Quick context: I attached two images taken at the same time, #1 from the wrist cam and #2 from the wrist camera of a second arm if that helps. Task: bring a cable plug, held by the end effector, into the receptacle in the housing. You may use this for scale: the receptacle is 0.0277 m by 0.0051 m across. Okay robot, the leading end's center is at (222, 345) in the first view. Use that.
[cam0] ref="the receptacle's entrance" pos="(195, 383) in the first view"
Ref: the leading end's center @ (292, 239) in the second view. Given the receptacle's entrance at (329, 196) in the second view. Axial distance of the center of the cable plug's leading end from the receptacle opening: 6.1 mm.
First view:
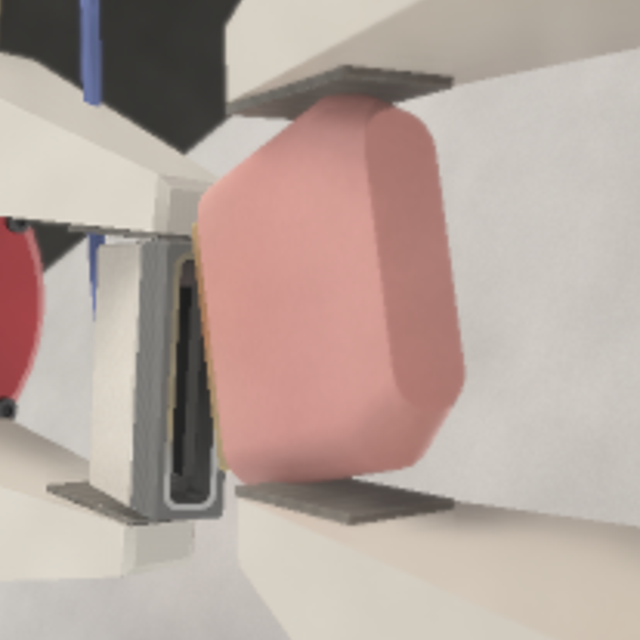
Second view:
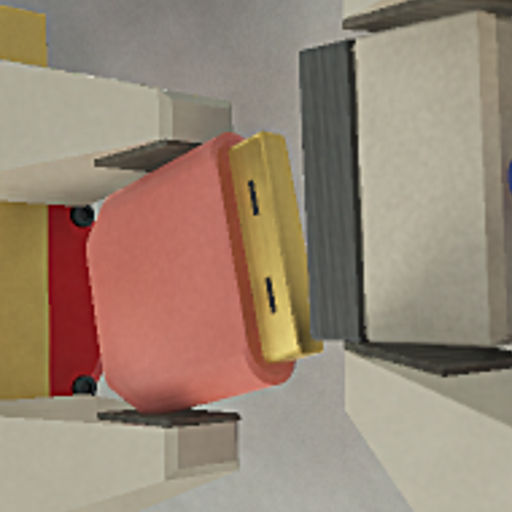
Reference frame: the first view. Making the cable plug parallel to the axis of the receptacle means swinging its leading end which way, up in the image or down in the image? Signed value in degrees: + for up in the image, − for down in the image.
13.9
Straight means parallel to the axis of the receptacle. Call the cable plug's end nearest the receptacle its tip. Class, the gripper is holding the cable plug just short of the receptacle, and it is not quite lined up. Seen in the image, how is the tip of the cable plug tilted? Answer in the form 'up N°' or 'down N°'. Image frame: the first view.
down 13.9°
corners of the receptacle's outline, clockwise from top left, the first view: (180, 258), (222, 261), (209, 503), (169, 504)
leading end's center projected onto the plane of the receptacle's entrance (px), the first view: (199, 342)
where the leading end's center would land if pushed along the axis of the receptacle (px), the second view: (332, 237)
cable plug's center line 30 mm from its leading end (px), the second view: (139, 301)
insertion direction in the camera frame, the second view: [0.73, -0.01, -0.68]
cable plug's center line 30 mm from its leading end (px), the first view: (373, 277)
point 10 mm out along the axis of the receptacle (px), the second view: (265, 202)
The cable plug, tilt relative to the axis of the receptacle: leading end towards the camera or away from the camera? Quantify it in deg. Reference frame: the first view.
away, 2.6 deg
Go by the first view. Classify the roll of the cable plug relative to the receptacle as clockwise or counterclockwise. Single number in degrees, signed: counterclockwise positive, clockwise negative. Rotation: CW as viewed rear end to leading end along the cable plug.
3.9
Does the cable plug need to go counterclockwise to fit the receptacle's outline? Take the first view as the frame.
No
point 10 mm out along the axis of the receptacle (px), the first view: (233, 392)
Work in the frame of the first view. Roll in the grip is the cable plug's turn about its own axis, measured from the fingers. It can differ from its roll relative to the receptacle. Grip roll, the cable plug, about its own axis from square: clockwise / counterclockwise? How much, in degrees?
clockwise, 0.1 deg
